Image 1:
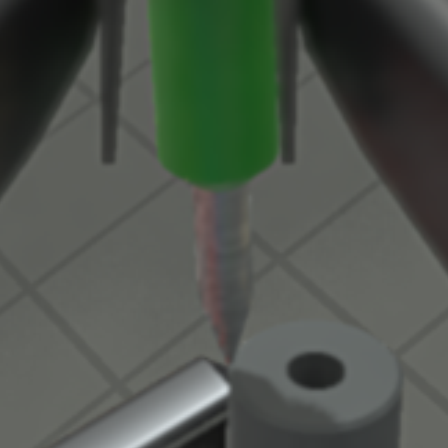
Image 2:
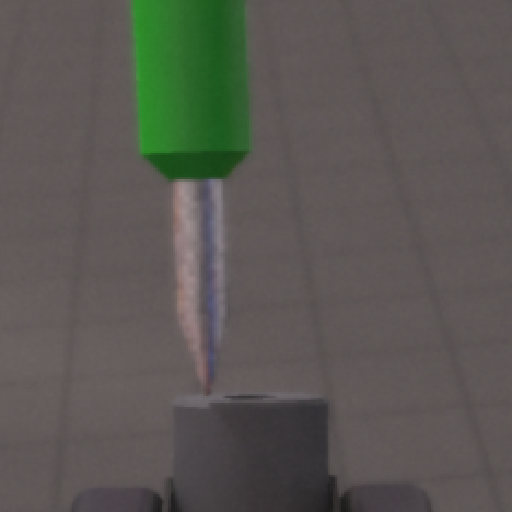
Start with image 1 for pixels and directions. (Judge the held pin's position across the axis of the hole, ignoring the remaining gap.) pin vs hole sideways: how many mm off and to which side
6.2 mm, left
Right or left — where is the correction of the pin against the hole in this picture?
Right
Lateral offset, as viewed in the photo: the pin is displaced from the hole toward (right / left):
Left
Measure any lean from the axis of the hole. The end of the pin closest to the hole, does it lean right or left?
It leans right.
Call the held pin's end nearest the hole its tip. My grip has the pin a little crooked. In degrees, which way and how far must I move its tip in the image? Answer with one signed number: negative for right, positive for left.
3.0°
